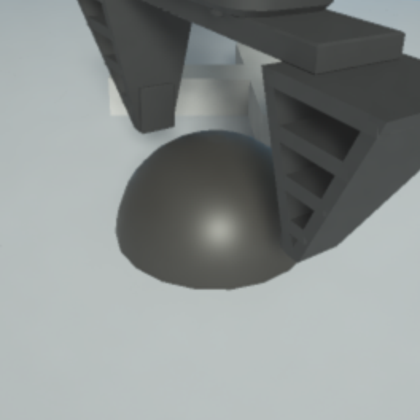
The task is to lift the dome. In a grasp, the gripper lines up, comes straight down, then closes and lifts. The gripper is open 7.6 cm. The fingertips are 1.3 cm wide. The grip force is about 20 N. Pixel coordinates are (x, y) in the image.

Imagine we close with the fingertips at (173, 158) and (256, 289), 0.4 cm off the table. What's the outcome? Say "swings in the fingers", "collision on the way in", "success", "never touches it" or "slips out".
success
